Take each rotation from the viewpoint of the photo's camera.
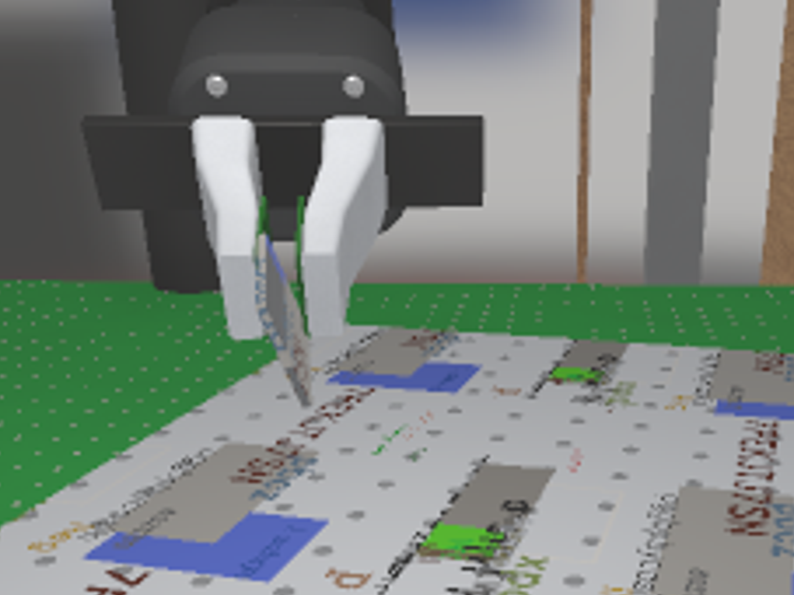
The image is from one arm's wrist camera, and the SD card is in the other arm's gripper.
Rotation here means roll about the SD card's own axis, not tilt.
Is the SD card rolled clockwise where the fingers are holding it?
no

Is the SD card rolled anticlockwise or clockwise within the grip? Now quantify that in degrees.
anticlockwise, 16 degrees
